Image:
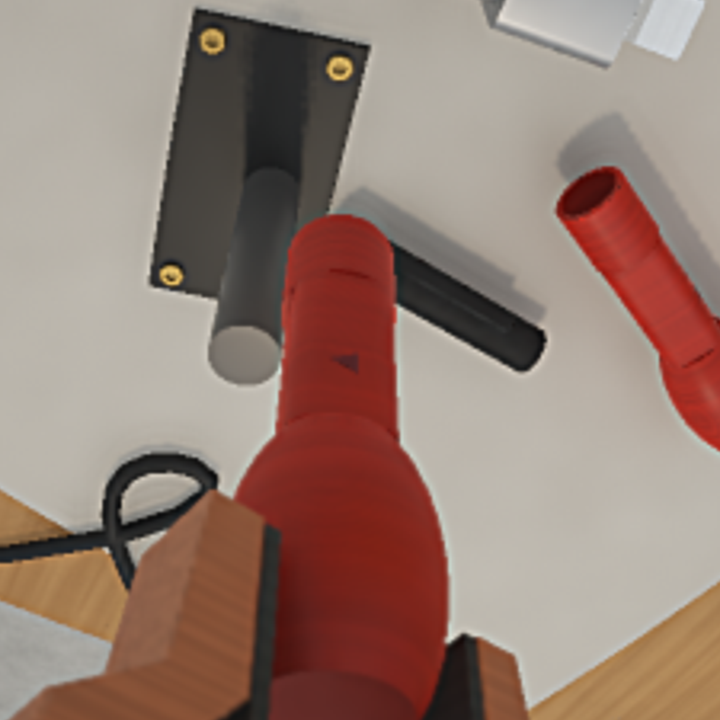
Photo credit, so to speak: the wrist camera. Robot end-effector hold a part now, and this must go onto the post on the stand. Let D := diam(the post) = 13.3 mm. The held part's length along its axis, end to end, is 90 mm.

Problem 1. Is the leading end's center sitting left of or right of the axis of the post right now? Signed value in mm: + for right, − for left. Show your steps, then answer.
Leading end at (340, 259), post at (244, 356)
Gap along the axis ≈ 0.6 mm
Pushed straight on, it lands at (340, 257)
Its miss has a component of 85.8 px right
Scale that way ≈ 5.78 px/mm
Offset = 85.8 / 5.78 = 14.8 mm
Final answer: +14.8
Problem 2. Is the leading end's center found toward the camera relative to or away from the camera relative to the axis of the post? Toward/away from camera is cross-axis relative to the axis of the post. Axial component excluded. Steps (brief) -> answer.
Leading end at (340, 259), post at (244, 356)
Gap along the axis ≈ 0.6 mm
Pushed straight on, it lands at (340, 257)
Its miss has a component of 108.5 px toward the camera
Scale that way ≈ 4.82 px/mm
Offset = 108.5 / 4.82 = 22.5 mm
Final answer: toward
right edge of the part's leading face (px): (393, 265)
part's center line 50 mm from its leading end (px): (334, 461)
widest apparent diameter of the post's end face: 74 px
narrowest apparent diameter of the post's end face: 59 px
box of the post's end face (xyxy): [207, 325, 281, 385]
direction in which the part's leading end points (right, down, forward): [-0.06, -0.50, 0.86]
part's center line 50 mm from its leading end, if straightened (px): (334, 461)
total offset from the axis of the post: 27.0 mm
